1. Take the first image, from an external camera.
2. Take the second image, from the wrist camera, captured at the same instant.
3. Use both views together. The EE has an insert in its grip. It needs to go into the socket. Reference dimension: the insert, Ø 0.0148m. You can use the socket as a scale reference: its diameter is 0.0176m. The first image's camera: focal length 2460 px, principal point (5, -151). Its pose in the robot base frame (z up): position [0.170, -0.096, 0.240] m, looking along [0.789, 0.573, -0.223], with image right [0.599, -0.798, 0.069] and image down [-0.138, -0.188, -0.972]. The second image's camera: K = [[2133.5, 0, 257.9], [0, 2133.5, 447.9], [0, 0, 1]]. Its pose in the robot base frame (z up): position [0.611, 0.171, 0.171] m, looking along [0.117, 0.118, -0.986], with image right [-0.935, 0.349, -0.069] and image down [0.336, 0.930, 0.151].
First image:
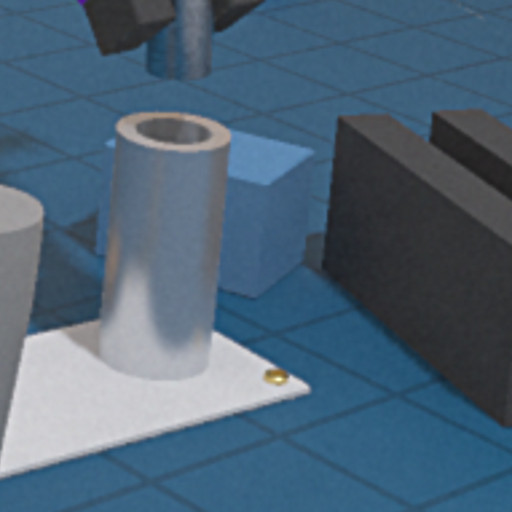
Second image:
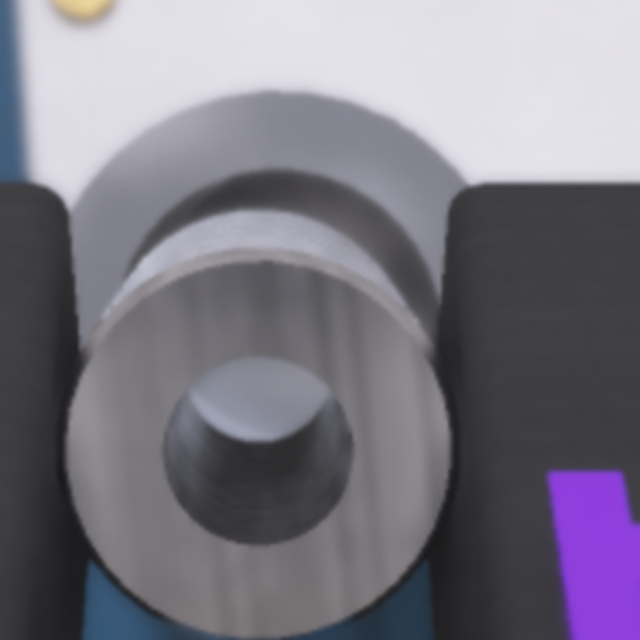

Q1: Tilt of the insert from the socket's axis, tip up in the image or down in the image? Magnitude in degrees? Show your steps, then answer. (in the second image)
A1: Tip at (258, 367)
20 mm back along its center line: (258, 438)
If it were straight, that would be at (221, 428)
The difference has a component of 9.7 px down in the image
At about 26.29 px/mm, that's 9.7 / 26.29 = 0.4 mm
Its back end leans asin(0.4 / 20) = 1° that way, so its tip points up in the image
Answer: up, 1 degree
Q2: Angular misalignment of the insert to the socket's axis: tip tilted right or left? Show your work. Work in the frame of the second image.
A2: Tip at (258, 367)
20 mm back along its center line: (258, 438)
If it were straight, that would be at (221, 428)
The difference has a component of 36.4 px right
At about 26.49 px/mm, that's 36.4 / 26.49 = 1.4 mm
Its back end leans asin(1.4 / 20) = 4° that way, so its tip points left
Answer: left
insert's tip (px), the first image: (179, 70)
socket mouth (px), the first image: (173, 131)
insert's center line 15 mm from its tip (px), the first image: (180, 6)
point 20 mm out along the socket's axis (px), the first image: (181, 46)
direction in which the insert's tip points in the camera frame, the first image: [0.00, 0.97, 0.24]
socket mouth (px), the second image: (277, 334)
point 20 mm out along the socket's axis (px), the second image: (250, 379)
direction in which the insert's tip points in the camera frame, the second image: [0.00, -0.17, 0.99]
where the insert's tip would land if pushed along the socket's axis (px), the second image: (276, 337)
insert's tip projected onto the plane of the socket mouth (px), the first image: (173, 130)
